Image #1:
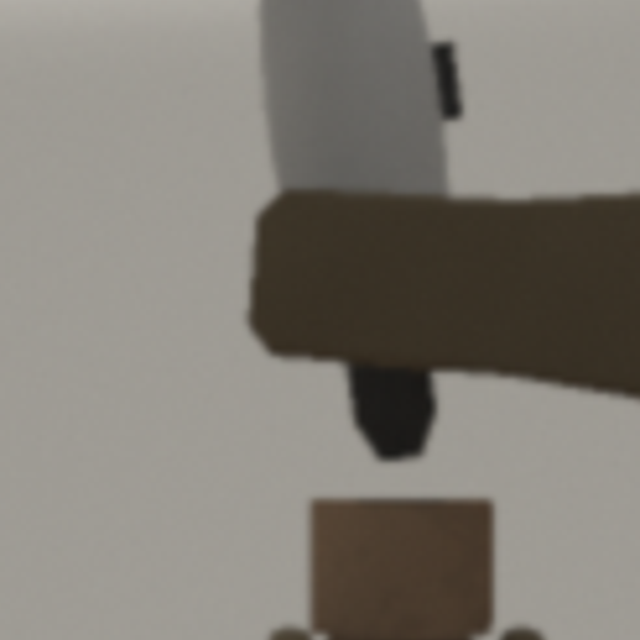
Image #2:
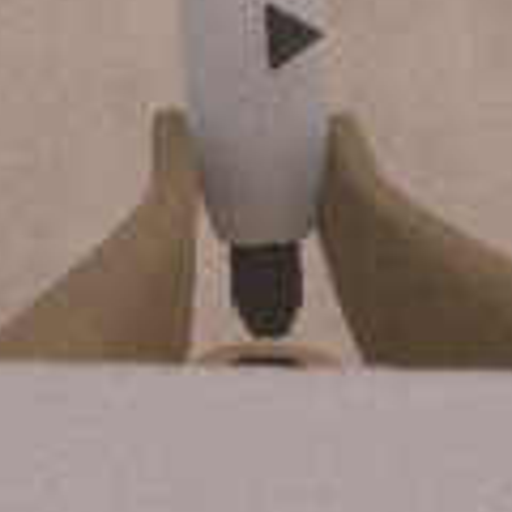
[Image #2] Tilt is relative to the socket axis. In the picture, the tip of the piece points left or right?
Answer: right

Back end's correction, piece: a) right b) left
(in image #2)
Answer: a

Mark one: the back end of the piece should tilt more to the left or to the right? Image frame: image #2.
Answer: right

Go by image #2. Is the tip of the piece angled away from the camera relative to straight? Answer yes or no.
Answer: no

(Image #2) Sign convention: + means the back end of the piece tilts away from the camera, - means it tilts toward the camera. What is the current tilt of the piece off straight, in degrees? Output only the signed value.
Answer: +7

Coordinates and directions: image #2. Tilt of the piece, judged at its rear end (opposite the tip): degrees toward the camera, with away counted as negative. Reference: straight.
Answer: -7°
